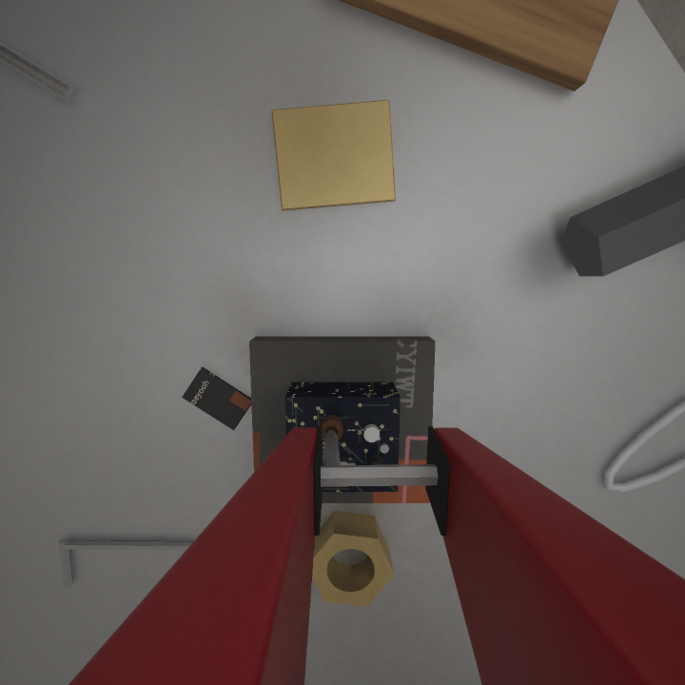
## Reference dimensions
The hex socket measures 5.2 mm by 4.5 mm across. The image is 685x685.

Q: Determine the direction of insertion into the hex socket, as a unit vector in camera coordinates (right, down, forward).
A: [-0.01, -0.16, 0.99]
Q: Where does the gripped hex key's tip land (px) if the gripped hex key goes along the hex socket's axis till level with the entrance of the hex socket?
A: [331, 431]
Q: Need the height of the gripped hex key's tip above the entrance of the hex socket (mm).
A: 5 mm
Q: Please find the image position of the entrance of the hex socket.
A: [331, 431]
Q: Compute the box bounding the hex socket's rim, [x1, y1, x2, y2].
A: [325, 426, 337, 436]
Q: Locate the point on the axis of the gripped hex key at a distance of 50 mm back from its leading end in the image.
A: [331, 459]
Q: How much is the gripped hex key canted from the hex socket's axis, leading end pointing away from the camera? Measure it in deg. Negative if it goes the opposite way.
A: 14
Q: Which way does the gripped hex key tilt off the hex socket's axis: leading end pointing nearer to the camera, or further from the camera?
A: further
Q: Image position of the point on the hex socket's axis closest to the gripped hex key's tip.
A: [331, 436]
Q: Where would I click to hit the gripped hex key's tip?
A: [331, 436]
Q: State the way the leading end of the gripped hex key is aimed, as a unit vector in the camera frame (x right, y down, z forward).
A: [-0.03, 0.09, 1.00]
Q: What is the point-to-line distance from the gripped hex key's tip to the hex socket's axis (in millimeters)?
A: 0 mm
